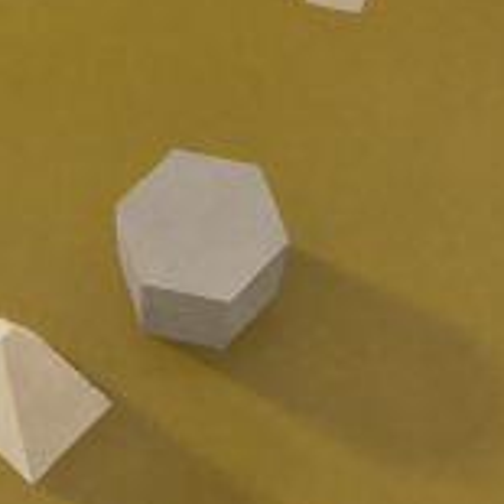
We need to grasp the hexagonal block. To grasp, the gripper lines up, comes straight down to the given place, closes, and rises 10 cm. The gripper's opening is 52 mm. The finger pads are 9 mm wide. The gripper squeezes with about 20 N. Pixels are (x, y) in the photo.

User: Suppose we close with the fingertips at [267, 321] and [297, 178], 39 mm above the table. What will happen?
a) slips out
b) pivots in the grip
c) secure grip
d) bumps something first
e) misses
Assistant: a
